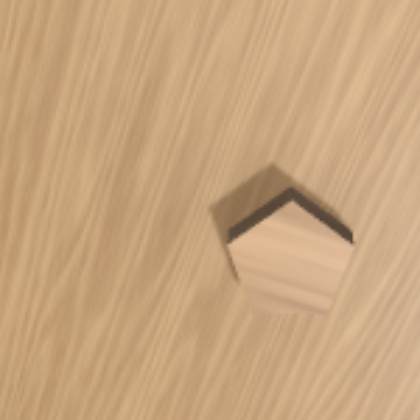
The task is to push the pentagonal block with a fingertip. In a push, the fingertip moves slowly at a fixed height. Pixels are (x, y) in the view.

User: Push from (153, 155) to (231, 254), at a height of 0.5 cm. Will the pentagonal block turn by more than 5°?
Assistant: Yes.
